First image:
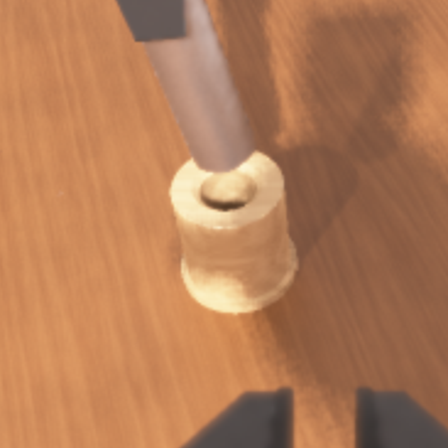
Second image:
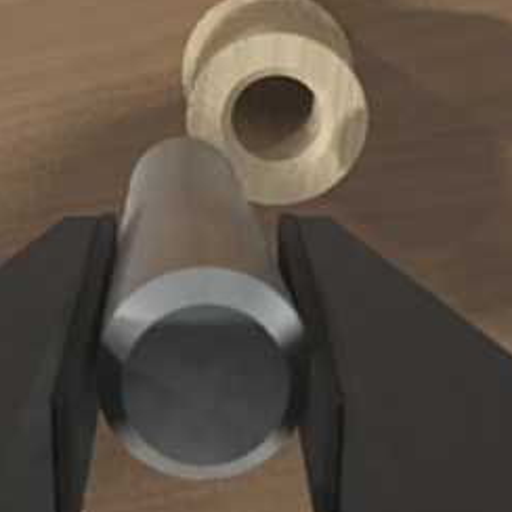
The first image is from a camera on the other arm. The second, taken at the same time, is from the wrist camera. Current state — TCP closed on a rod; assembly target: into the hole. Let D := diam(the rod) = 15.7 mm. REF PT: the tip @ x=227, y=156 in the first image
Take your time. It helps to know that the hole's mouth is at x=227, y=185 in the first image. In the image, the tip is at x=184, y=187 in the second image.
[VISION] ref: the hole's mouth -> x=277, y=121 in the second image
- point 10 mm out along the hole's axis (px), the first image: x=222, y=158
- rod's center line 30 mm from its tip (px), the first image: x=186, y=52
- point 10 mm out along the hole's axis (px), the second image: x=281, y=140
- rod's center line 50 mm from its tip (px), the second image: x=195, y=293
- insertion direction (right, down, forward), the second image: [0.02, -0.26, 0.96]
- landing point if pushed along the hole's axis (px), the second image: x=189, y=134
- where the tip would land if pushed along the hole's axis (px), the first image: x=237, y=225
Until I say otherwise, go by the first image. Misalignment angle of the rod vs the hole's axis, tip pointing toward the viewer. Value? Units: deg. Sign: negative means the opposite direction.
4
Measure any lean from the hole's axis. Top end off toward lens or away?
away
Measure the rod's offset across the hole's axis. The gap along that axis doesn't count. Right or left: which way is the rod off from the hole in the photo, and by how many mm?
Right, 1 mm
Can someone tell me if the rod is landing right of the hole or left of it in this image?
It's landing right of it.
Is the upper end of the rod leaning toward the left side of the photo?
Yes
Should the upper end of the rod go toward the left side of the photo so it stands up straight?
No
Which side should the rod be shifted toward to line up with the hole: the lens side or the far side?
the far side
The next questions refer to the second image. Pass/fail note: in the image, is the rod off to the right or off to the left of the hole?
Off to the left
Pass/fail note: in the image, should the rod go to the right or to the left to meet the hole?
To the right
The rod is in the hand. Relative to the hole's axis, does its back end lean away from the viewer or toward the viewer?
toward
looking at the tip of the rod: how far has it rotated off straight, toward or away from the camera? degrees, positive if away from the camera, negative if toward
+10°
